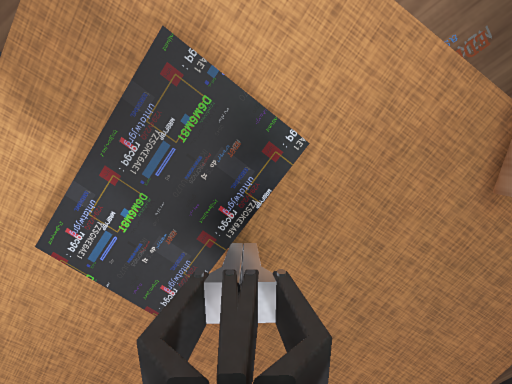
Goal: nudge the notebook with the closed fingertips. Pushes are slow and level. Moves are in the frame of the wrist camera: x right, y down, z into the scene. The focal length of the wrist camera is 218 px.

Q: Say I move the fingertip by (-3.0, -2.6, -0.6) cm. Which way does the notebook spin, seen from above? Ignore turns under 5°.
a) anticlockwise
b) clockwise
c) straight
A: c

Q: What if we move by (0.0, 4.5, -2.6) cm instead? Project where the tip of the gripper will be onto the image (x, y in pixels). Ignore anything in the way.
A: (241, 353)

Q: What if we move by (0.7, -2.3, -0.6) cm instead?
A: (254, 225)
